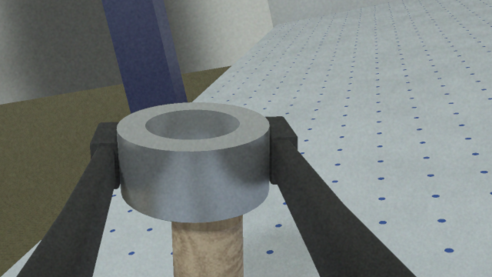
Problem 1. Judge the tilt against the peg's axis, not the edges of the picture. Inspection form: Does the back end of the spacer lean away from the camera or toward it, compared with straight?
The back end leans 2° toward the camera.
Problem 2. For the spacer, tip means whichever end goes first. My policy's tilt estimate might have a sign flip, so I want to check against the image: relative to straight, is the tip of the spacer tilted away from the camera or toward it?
The tip is tilted away from the camera.
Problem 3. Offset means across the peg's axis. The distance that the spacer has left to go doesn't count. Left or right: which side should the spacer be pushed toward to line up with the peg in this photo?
right
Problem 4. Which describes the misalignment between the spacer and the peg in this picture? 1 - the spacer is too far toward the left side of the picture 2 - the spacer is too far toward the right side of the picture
1
